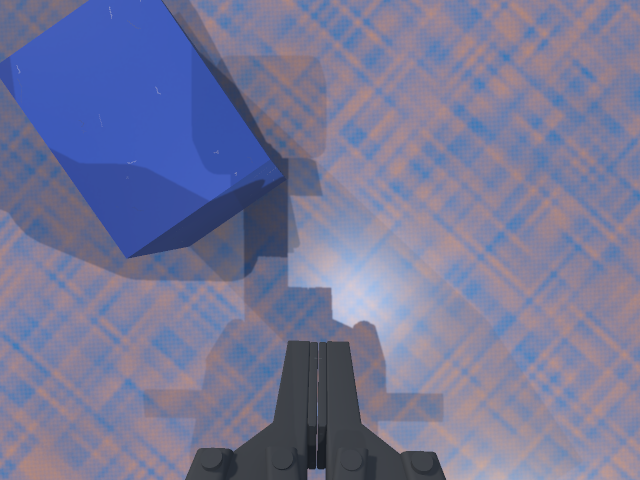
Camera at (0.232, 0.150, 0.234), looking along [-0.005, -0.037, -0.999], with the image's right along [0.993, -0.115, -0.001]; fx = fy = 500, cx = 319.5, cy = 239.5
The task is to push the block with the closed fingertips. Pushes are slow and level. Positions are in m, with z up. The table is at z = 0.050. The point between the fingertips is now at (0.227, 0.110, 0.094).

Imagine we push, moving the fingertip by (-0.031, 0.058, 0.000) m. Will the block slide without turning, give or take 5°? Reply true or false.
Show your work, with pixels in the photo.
The push goes from (318, 365) to (185, 173).
In the photo, it goes mostly up.
The center of mass is at (168, 134). Projected to the push's height, it's at (153, 126).
The push's line passes through the center of mass.
Pushing up, through the center of mass, slides it with almost no turn.
Answer: true
